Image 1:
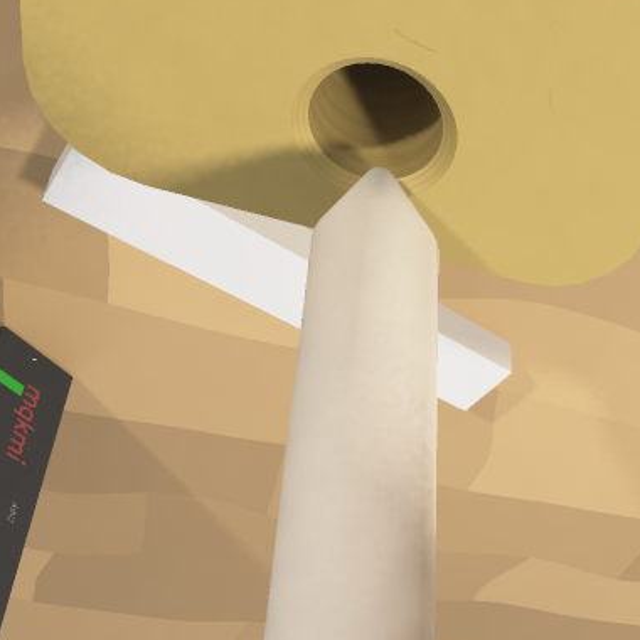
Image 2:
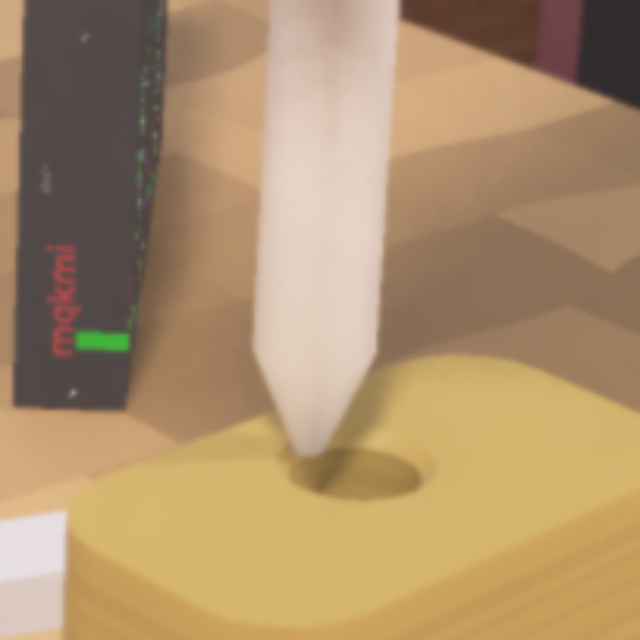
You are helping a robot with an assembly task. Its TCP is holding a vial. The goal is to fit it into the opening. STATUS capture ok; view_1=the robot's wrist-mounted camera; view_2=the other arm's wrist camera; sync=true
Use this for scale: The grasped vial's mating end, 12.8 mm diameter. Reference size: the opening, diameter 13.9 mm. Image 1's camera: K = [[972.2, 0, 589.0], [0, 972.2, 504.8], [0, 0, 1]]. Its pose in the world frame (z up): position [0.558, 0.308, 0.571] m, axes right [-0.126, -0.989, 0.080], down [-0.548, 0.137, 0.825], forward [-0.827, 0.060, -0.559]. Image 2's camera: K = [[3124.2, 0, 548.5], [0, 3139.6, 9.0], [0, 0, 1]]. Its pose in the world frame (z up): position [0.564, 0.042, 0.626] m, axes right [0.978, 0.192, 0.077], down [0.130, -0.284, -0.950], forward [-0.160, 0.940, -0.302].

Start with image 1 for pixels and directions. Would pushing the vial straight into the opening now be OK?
No. Shift the vial 0.8 mm to the left and 5.6 mm toward the viewer. Then slide it straight in.
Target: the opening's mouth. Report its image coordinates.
[375, 133]
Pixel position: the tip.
[380, 179]
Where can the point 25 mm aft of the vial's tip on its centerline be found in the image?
[369, 348]
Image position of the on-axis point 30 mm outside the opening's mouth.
[361, 344]
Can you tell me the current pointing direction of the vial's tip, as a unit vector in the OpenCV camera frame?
[-0.08, -0.83, 0.56]
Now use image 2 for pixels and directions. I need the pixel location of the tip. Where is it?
[308, 448]
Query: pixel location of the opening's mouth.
[356, 463]
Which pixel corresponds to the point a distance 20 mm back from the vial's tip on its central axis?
[318, 271]
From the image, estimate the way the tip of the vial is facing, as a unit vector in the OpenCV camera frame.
[-0.08, 0.95, 0.30]
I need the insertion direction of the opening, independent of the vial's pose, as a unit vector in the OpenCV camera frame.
[-0.08, 0.95, 0.30]
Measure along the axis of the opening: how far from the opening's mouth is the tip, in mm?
0.1 mm
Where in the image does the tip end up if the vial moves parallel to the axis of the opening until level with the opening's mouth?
[308, 450]
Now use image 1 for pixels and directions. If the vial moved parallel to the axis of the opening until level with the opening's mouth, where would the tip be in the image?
[380, 179]
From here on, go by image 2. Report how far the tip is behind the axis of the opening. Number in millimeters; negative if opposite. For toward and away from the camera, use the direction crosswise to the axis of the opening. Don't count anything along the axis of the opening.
2.5
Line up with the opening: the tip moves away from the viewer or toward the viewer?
Toward
